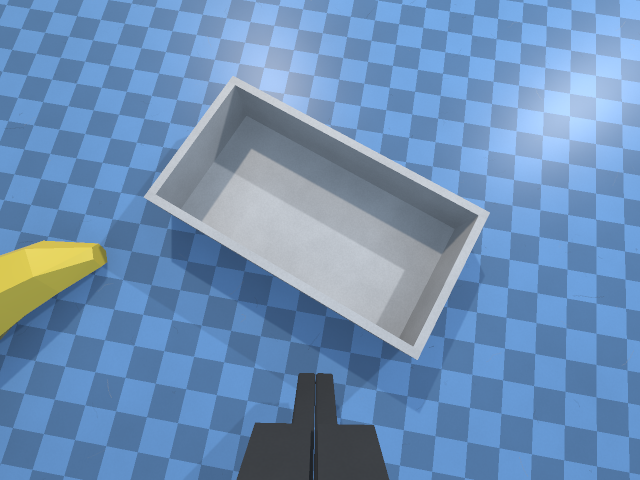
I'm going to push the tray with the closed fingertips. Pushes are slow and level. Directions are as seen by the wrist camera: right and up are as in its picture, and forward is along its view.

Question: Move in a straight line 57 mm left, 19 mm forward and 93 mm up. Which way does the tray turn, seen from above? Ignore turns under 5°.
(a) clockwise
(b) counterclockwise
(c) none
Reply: a

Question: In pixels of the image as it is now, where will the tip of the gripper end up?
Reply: (204, 185)

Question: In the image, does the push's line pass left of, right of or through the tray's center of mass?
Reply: Left of it
